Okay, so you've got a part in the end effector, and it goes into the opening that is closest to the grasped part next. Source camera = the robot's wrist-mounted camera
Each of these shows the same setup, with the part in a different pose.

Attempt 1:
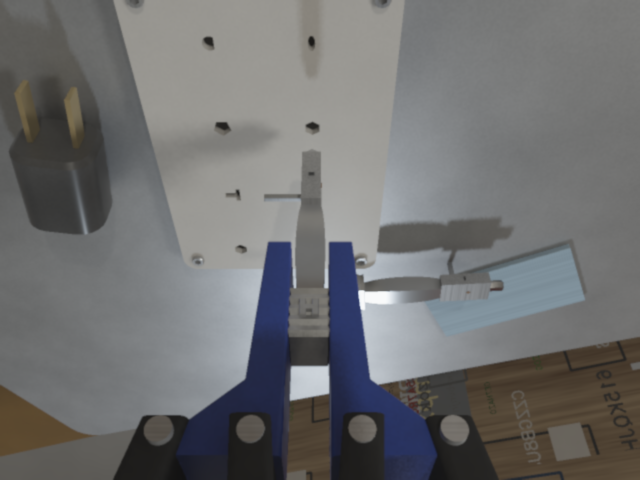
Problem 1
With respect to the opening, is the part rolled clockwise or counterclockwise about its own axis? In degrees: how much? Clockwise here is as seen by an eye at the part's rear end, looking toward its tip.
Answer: 0°
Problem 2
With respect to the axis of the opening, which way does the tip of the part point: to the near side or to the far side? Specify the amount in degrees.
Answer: 0°
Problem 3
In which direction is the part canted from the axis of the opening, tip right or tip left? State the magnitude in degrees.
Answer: 0°
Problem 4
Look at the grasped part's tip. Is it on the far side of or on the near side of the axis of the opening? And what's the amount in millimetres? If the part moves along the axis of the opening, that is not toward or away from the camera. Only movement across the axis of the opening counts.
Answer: 0 mm

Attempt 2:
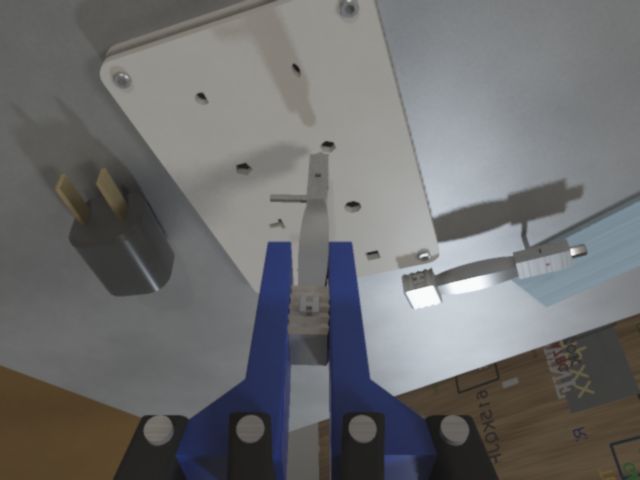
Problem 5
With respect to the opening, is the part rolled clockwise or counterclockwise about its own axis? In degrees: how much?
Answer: clockwise, 18°
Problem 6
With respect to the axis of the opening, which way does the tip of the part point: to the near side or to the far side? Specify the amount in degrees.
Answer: far side, 4°
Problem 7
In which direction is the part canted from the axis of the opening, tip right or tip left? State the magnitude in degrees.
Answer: right, 3°
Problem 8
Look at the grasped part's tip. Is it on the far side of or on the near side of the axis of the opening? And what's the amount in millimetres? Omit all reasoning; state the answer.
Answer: near side, 1 mm

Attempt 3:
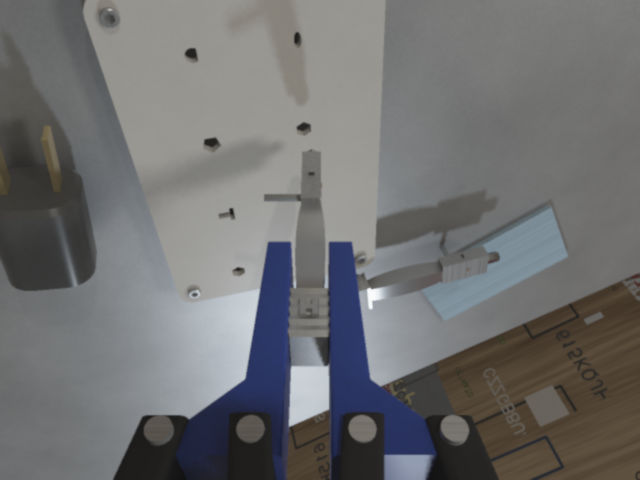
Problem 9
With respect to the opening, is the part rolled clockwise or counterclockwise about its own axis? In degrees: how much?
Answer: clockwise, 2°
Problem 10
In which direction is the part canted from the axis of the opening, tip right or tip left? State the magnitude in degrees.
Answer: right, 14°
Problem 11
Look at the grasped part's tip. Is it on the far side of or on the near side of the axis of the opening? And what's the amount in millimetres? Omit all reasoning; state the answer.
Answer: far side, 3 mm

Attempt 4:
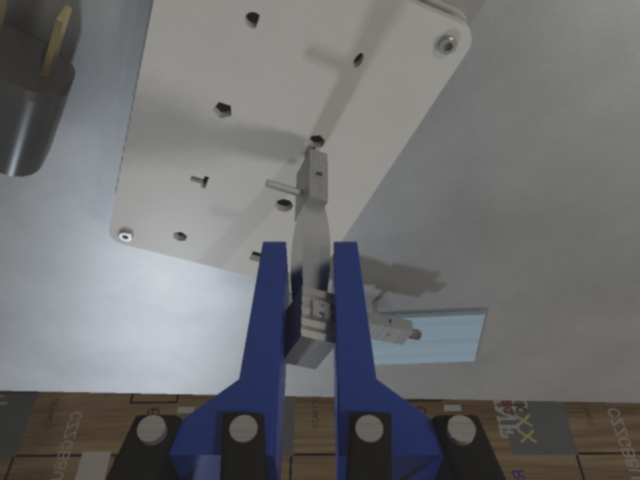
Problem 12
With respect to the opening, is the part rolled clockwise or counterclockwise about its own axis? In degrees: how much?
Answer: 0°
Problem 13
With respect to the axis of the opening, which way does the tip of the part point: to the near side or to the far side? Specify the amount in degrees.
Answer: 0°
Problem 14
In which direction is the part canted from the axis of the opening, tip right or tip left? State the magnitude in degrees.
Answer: 0°
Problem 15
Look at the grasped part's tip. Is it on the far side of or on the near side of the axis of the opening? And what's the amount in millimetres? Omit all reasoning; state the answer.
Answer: far side, 3 mm

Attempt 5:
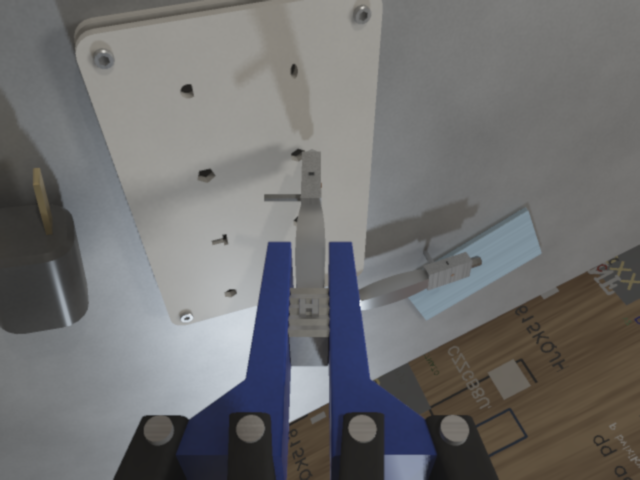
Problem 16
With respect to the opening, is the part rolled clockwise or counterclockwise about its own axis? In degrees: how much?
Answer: clockwise, 1°
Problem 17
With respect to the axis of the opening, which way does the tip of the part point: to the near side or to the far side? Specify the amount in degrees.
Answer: far side, 7°
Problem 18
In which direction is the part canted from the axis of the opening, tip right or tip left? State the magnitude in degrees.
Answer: right, 18°
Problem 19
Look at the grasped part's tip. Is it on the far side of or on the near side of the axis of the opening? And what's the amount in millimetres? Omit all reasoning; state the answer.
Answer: near side, 1 mm

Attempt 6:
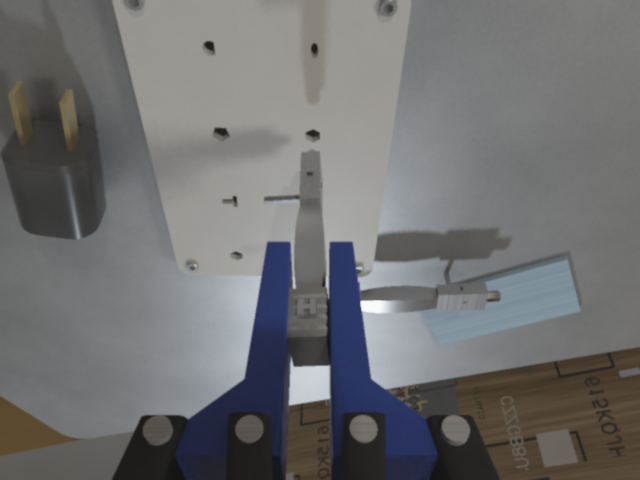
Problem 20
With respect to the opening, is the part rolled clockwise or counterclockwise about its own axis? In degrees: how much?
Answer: counterclockwise, 6°
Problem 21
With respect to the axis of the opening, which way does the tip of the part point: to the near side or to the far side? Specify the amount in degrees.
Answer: 0°
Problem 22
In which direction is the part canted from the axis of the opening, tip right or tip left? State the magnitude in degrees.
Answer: 0°
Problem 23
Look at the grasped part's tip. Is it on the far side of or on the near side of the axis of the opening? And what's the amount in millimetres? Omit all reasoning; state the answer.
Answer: 0 mm

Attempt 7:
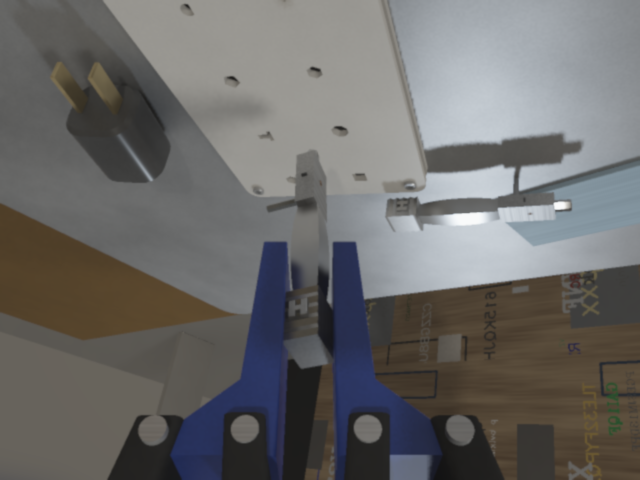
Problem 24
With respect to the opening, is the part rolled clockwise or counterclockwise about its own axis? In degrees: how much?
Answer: counterclockwise, 3°
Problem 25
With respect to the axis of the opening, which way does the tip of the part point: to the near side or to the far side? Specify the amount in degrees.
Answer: far side, 18°
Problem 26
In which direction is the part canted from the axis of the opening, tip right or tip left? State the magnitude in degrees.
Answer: left, 6°
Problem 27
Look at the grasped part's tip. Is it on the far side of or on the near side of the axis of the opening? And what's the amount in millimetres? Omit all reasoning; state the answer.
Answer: far side, 8 mm

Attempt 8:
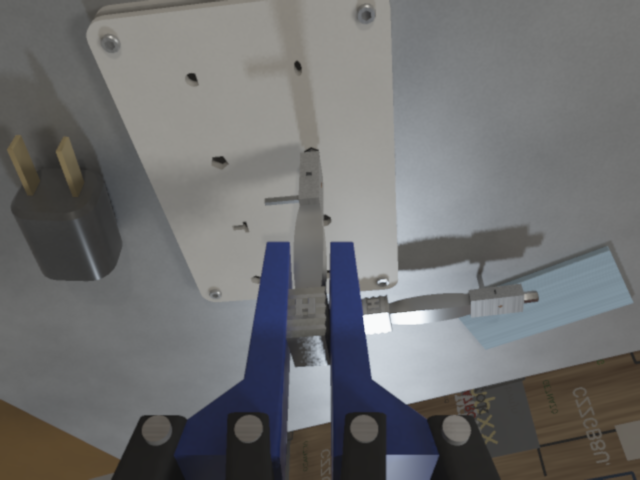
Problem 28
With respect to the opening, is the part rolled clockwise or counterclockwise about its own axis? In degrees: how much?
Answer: 0°
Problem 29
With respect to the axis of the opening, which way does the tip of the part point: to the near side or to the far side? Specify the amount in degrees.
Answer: 0°
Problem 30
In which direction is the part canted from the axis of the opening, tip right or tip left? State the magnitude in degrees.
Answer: 0°
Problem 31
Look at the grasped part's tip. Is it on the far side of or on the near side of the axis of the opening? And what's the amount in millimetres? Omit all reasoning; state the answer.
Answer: 0 mm
